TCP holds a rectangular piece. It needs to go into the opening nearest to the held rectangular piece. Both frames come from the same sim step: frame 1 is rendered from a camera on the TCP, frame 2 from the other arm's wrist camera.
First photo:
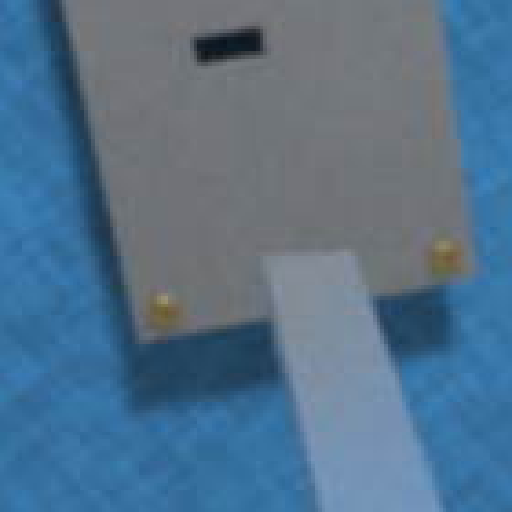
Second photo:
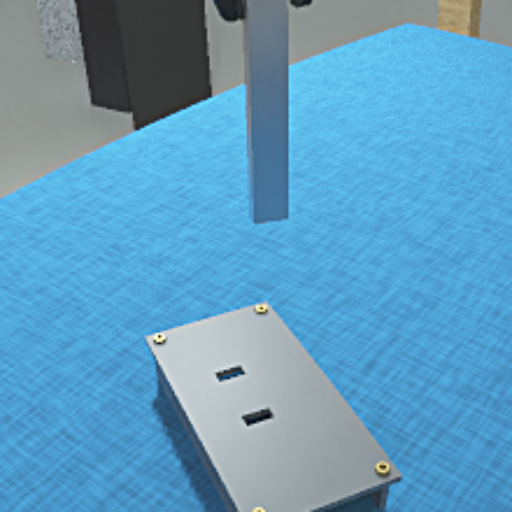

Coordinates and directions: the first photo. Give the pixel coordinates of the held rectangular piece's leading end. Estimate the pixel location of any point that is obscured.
(307, 270)

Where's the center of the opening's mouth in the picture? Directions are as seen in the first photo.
(229, 48)

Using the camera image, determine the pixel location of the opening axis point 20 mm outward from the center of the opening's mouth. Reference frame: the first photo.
(236, 86)

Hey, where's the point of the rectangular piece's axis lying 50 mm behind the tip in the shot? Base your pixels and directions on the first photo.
(362, 467)

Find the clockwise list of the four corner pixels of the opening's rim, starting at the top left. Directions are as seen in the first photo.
(191, 39), (260, 26), (266, 58), (198, 70)

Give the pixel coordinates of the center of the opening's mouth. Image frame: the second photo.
(258, 416)

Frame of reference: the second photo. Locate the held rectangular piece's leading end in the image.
(268, 219)

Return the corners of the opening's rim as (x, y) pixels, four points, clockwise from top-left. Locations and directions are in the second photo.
(241, 416), (268, 407), (274, 416), (247, 425)

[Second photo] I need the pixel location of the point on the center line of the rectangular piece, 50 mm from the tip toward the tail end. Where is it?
(266, 68)

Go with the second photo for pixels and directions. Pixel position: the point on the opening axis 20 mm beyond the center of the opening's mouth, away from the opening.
(257, 379)

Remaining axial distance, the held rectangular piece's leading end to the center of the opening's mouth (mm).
88.7 mm

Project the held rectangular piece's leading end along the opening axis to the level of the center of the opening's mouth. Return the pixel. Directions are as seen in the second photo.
(271, 417)

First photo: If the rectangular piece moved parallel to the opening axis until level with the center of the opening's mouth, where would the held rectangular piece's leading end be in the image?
(259, 57)

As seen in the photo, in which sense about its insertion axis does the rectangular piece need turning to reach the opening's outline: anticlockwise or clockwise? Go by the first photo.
anticlockwise

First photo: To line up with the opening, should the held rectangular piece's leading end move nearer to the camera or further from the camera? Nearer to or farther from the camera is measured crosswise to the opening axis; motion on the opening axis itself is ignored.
Nearer

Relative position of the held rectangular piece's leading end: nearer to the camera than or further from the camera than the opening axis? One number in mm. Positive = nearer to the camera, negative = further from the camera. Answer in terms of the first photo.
-2.6

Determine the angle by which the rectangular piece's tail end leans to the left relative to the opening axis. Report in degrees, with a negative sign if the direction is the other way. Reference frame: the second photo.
-1
